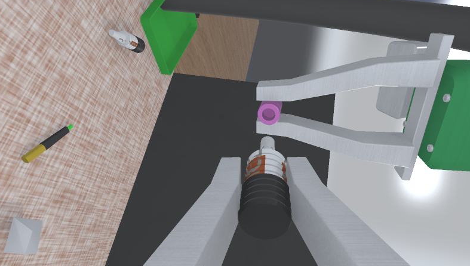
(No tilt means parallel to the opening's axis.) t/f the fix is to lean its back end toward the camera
true

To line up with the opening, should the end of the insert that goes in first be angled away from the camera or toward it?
away

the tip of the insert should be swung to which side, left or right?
right

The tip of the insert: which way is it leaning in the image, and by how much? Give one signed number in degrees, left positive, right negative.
6°

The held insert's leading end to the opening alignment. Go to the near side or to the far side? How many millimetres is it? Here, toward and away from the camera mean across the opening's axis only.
Near side, 8 mm

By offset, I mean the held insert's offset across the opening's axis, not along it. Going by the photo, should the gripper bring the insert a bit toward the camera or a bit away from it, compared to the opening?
A bit toward the camera, 8 mm.

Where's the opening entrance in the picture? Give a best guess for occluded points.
[268, 114]

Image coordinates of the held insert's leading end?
[267, 141]

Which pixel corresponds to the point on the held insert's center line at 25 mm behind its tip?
[266, 165]

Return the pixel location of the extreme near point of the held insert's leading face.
[269, 136]

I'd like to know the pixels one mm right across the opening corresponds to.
1.4

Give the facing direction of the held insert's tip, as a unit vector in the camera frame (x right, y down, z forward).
[0.09, -0.50, 0.86]

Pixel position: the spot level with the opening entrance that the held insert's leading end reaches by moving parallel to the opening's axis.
[271, 126]

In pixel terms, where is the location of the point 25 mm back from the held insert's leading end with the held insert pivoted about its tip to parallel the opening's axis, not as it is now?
[262, 162]
